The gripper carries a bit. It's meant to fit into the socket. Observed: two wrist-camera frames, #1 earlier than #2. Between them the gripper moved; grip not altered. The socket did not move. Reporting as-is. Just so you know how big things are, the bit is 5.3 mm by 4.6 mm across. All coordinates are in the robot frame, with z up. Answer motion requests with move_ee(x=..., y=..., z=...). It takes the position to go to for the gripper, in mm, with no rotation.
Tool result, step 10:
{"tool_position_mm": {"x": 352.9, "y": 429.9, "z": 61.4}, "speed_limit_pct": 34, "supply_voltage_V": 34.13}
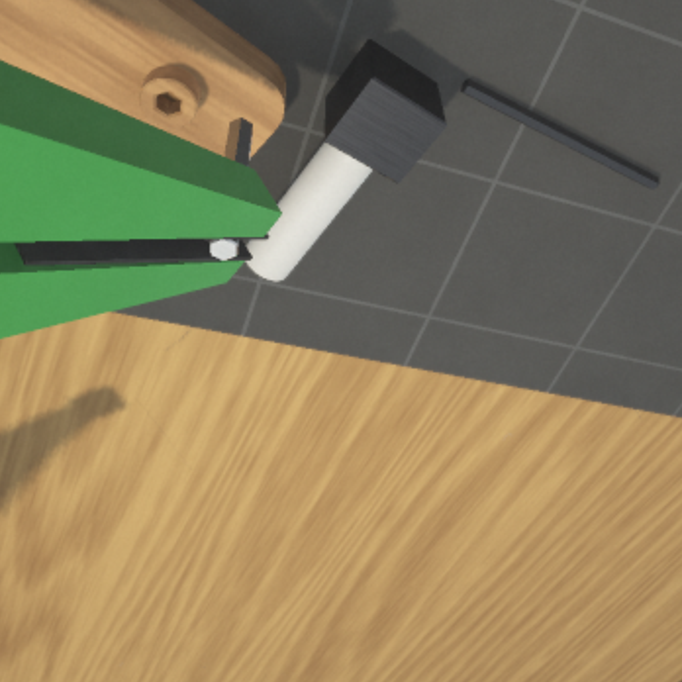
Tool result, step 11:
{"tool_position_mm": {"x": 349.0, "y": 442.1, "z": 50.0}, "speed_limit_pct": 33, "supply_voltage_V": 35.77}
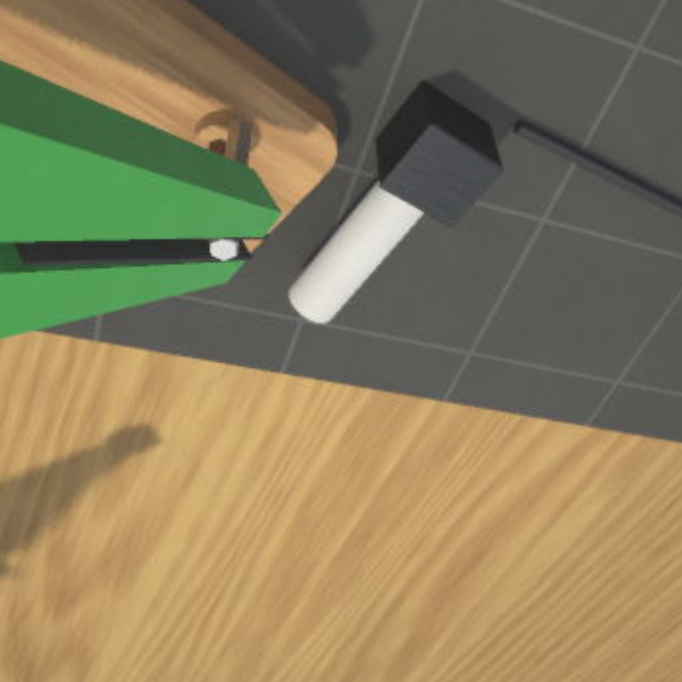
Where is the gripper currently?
{"x": 349.0, "y": 442.1, "z": 50.0}
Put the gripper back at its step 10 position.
move_ee(x=352.9, y=429.9, z=61.4)
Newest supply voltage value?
35.77 V
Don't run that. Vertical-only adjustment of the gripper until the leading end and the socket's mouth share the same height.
move_ee(x=349.0, y=442.1, z=49.8)
